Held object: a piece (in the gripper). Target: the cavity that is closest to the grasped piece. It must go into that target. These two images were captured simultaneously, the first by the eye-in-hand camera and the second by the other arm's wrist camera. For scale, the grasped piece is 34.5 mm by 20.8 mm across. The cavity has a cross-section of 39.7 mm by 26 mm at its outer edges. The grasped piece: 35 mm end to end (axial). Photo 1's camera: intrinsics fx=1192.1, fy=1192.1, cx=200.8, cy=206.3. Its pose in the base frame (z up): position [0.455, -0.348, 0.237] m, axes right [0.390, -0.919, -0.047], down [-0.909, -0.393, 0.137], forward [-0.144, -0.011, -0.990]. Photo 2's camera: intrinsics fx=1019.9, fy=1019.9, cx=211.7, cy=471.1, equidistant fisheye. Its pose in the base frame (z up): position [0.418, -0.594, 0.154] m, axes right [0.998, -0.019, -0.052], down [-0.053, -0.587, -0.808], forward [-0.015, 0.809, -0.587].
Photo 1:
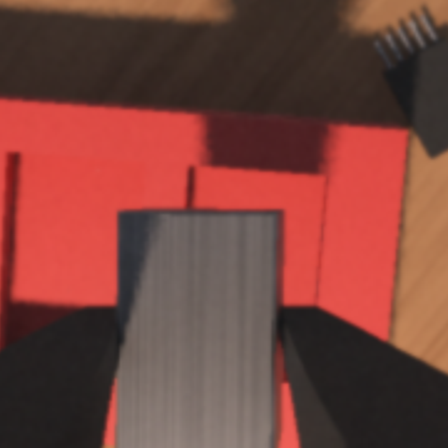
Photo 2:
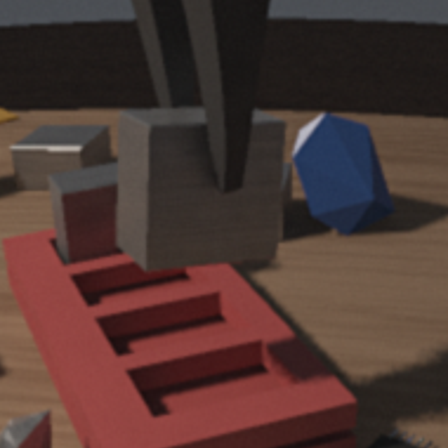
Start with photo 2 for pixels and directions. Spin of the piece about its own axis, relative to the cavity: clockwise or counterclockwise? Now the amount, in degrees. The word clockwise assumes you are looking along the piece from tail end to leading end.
Counterclockwise, 4°
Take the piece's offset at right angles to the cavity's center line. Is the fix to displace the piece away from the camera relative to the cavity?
No
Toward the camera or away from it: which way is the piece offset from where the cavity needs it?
Away
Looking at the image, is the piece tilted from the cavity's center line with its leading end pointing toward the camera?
Yes
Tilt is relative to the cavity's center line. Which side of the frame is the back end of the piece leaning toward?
Right
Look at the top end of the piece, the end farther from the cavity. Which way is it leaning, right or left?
Right
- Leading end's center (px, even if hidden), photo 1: (218, 317)
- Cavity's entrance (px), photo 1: (249, 276)
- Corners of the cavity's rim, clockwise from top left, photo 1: (187, 165), (328, 176), (310, 385), (172, 373)
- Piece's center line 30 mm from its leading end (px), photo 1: (198, 339)
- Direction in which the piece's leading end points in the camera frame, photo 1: [0.10, -0.01, 1.00]
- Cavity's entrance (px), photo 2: (210, 376)
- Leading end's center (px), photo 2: (196, 253)
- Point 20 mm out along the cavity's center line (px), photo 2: (206, 308)
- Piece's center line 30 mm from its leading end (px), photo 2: (200, 135)
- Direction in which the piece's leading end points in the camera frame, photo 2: [-0.04, 0.86, 0.50]
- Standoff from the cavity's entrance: 33 mm
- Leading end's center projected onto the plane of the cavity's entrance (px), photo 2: (203, 368)
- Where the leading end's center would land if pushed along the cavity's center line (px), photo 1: (223, 276)
